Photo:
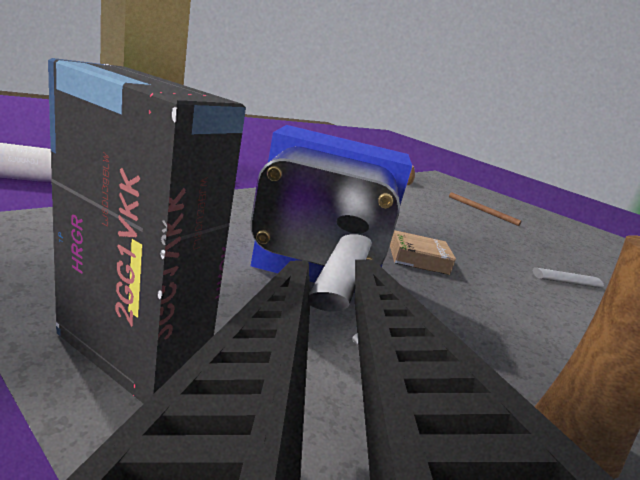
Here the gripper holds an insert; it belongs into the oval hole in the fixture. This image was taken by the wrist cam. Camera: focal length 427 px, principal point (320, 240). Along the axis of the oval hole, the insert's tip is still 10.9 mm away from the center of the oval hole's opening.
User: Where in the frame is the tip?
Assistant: (355, 241)

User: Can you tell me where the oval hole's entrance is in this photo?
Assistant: (352, 224)

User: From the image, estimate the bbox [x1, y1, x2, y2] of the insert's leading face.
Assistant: [340, 234, 371, 249]

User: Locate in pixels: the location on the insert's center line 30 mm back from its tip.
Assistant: (335, 284)

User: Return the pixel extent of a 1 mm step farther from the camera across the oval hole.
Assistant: 2.9

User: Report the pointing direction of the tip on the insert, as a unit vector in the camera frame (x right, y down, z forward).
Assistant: [0.24, -0.34, 0.91]

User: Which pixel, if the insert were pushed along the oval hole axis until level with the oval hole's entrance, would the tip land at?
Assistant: (357, 229)

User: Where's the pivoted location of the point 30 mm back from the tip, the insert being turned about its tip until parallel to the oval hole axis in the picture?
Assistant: (349, 287)

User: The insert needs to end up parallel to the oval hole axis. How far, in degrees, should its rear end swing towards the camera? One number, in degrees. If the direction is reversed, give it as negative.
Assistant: 0

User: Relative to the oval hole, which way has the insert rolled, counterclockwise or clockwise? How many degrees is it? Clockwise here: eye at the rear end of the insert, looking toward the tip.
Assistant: counterclockwise, 14°

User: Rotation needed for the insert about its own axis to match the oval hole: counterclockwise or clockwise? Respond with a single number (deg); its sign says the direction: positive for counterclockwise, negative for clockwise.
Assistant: -14

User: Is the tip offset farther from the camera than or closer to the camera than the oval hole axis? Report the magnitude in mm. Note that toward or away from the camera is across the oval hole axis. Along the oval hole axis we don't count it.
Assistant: farther, 1.6 mm

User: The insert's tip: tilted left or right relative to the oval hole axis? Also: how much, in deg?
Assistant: right, 6°

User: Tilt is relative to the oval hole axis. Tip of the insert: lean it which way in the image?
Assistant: Left
